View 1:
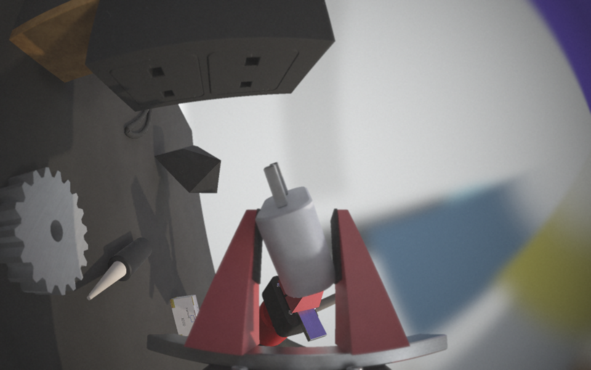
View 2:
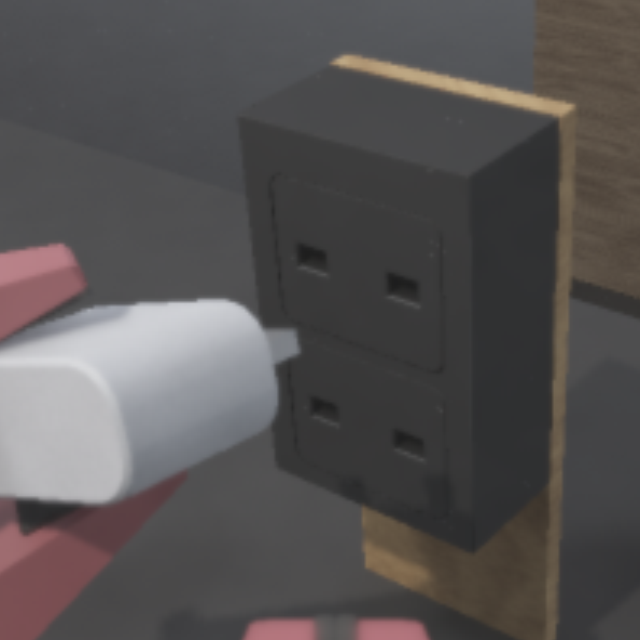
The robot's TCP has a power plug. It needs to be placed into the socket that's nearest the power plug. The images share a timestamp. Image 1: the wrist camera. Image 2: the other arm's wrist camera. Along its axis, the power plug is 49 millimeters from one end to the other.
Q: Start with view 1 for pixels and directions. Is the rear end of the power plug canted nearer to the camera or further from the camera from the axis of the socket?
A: Further
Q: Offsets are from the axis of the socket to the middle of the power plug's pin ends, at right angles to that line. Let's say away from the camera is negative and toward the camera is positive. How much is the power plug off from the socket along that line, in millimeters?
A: -4.9 mm
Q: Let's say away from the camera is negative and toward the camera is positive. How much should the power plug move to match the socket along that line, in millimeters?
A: +4.9 mm
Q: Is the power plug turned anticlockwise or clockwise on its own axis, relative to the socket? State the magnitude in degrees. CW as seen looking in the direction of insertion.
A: Anticlockwise, 17.4°
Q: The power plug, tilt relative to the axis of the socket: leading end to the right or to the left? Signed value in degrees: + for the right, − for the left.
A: -11.1
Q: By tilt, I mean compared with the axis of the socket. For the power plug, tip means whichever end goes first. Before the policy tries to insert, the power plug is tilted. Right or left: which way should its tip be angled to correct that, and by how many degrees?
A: Right, 11.1 degrees
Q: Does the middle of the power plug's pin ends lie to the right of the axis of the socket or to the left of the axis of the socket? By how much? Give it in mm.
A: Right, 4.8 mm
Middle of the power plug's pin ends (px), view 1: (271, 164)
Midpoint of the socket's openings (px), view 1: (248, 74)
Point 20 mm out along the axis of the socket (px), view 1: (253, 120)
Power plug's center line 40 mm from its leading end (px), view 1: (302, 251)
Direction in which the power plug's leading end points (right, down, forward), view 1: [-0.32, -0.94, -0.13]
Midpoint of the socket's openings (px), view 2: (356, 274)
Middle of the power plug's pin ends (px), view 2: (235, 342)
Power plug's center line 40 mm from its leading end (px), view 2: (62, 413)
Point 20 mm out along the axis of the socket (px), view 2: (288, 319)
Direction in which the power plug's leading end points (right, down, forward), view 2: [0.60, -0.33, 0.73]
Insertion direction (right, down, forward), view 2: [0.63, -0.49, 0.61]
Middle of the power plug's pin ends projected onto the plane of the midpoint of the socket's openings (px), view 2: (371, 252)
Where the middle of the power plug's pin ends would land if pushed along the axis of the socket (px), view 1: (260, 77)
